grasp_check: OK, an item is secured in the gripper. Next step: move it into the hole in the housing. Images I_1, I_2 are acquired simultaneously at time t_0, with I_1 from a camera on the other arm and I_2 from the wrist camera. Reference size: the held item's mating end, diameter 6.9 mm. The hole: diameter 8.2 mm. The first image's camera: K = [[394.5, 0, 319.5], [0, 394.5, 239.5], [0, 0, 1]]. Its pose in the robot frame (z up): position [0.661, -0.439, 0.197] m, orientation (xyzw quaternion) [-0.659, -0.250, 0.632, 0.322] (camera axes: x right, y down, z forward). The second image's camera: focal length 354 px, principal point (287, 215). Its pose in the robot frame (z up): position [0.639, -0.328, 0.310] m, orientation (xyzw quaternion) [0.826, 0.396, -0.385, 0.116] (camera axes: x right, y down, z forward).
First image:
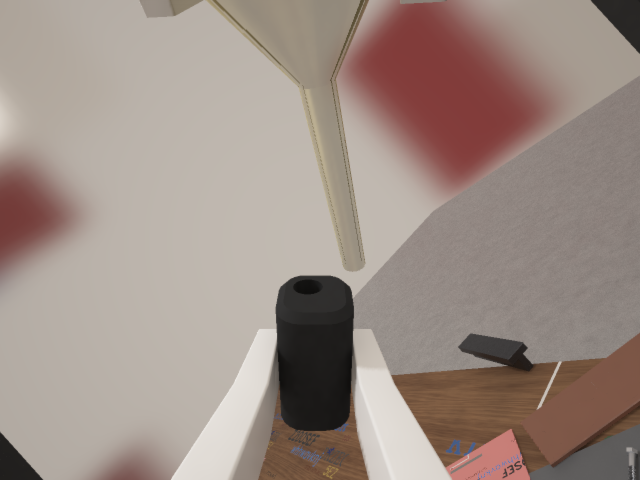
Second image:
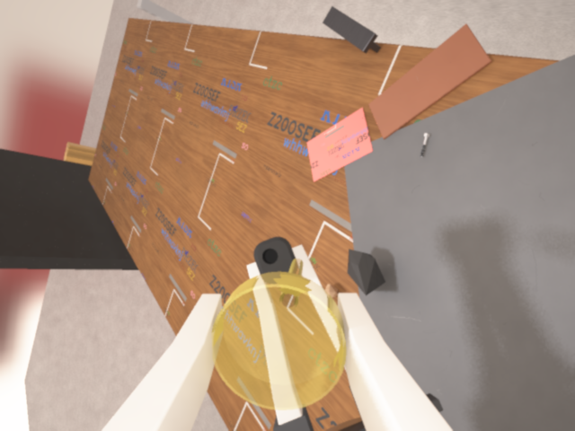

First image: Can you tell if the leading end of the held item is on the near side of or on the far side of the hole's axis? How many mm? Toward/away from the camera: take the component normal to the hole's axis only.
near side, 7.9 mm
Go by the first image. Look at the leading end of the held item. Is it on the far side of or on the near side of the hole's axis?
near side
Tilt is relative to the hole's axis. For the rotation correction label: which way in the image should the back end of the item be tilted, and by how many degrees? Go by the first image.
Right, 11°
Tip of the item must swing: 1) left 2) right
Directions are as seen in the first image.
1
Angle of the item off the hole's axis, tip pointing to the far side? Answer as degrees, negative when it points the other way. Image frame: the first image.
13
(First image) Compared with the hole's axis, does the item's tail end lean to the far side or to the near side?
near side
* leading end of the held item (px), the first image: (354, 264)
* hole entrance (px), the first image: (307, 286)
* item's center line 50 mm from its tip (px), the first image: (309, 44)
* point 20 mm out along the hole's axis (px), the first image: (307, 218)
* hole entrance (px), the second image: (270, 256)
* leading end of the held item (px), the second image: (297, 263)
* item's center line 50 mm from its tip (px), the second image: (287, 308)
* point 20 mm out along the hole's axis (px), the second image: (268, 256)
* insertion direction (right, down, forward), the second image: [-0.01, 0.11, 0.99]
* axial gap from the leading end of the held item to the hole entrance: 11.1 mm
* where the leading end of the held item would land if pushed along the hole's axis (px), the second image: (296, 263)
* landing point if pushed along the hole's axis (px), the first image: (352, 302)
